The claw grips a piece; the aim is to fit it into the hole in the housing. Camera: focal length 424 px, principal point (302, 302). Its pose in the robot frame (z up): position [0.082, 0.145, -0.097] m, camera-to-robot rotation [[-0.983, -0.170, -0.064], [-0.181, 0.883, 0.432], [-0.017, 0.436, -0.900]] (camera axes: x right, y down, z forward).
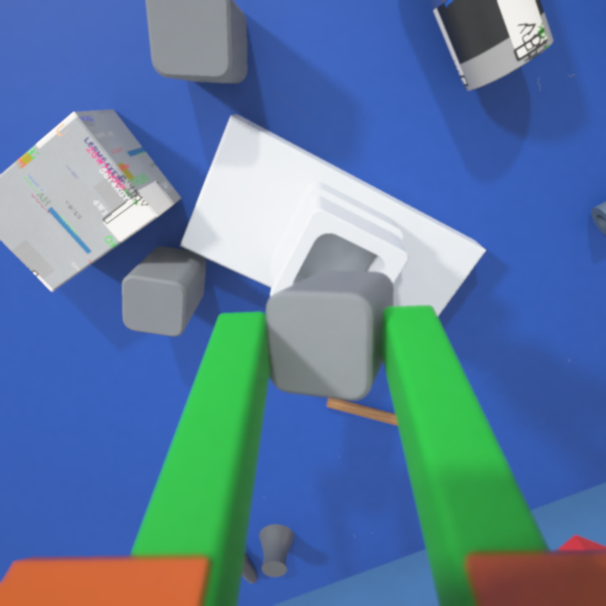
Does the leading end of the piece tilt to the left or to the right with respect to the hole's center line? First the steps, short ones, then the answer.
Leading end at (352, 311)
30 mm back along its center line: (320, 342)
If it were straight, that would be at (364, 376)
The difference has a component of 37.8 px to the left
At about 4.82 px/mm, that's 37.8 / 4.82 = 7.8 mm
Its rear end leans asin(7.8 / 30) = 15° that way, so its leading end points to the right
Final answer: right
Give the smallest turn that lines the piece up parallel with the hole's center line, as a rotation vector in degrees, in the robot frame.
[-10, -20, 0]
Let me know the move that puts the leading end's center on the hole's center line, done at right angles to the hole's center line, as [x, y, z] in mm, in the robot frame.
[3.7, -2.8, 0.0]
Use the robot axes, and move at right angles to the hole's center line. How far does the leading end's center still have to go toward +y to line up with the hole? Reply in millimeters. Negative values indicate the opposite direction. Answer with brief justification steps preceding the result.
Move to the right ≈ -2.4 mm, along [-0.93, -0.37, 0.00]
Move further from the camera ≈ -4.0 mm, along [-0.37, 0.93, 0.00]
y: -2.4 × -0.37 + -4.0 × 0.93 = -2.8 mm
Final answer: -2.8
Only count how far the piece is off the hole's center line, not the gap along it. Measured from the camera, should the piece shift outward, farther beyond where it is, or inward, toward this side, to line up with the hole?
Inward
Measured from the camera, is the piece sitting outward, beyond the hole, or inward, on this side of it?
Outward
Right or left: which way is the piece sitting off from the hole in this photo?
right
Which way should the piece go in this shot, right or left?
It should go left.
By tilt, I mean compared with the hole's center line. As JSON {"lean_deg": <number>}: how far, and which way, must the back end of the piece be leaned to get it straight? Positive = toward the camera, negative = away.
{"lean_deg": -17}
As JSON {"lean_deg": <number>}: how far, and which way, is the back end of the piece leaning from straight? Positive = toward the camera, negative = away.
{"lean_deg": 17}
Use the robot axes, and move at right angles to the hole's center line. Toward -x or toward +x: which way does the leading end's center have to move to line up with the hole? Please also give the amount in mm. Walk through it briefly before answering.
Move to the right ≈ -2.4 mm, along [-0.93, -0.37, 0.00]
Move further from the camera ≈ -4.0 mm, along [-0.37, 0.93, 0.00]
x: -2.4 × -0.93 + -4.0 × -0.37 = 3.7 mm
Final answer: 3.7 mm +x
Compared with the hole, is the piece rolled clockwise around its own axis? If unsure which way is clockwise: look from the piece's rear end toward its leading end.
no
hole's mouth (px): (337, 277)
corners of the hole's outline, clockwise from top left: (321, 227), (391, 261), (352, 323), (286, 292)
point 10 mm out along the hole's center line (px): (339, 291)
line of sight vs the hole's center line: 23°
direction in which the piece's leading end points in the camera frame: [0.33, -0.20, 0.92]
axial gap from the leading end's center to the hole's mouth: 15.4 mm
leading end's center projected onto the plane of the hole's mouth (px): (347, 288)
